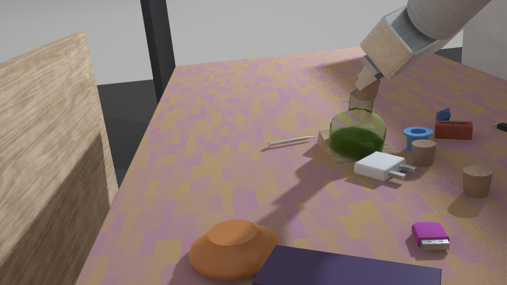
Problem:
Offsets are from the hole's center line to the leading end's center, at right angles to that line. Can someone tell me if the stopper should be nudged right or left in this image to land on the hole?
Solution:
It should be nudged left.
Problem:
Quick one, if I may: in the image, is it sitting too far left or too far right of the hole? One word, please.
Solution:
right
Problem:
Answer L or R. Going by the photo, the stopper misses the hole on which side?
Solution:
R
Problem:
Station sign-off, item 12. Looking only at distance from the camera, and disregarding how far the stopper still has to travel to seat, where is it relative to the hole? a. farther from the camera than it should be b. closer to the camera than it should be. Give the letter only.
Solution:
b
